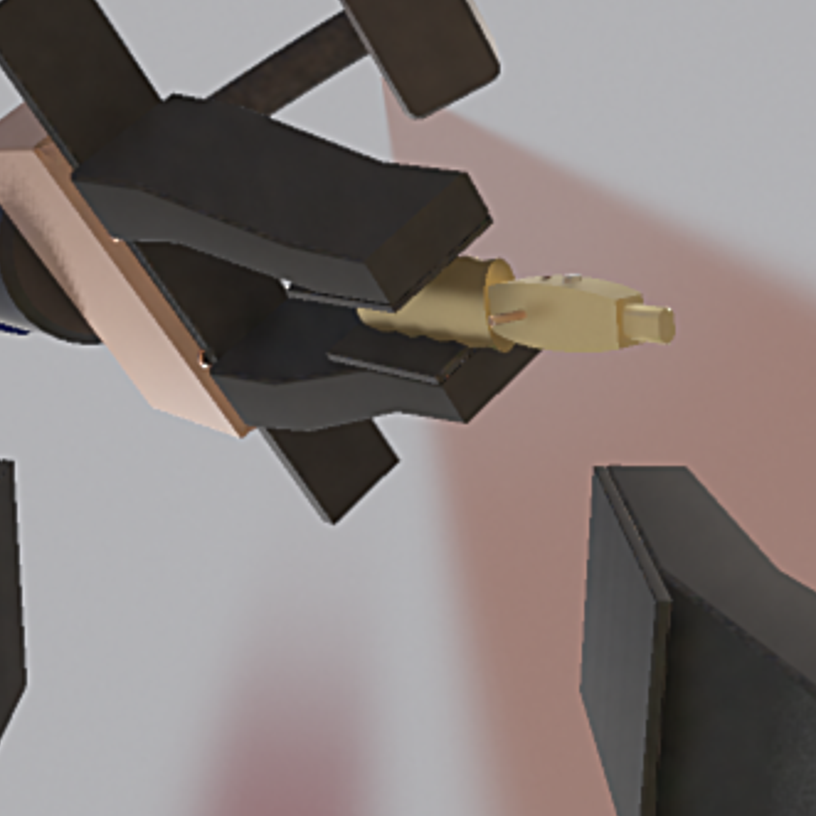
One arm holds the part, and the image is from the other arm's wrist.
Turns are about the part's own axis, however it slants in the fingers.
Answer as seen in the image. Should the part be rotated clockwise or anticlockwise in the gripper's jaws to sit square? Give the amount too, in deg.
anticlockwise, 29.0°

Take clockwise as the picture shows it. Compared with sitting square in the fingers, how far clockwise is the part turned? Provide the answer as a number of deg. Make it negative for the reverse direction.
29.0

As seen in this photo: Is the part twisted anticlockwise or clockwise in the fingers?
clockwise

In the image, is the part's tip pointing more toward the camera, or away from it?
toward

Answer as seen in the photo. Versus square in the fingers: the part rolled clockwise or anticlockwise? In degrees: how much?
clockwise, 29.0°
